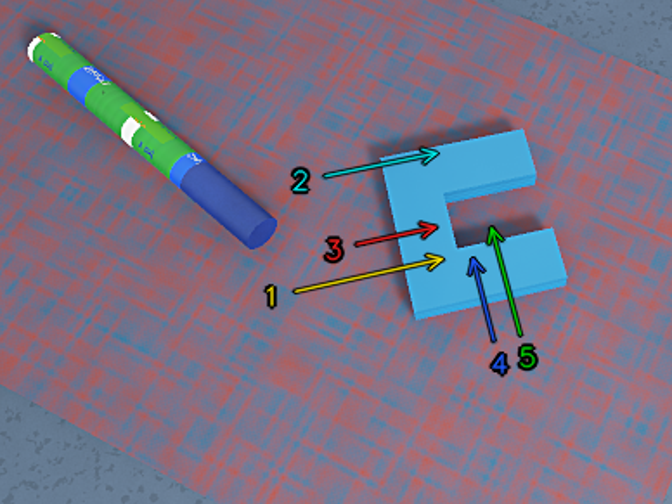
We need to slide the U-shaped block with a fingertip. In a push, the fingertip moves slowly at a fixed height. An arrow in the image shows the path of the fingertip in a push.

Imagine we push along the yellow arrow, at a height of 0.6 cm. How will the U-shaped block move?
It slides, and turns counterclockwise by about 15° (seen from above).
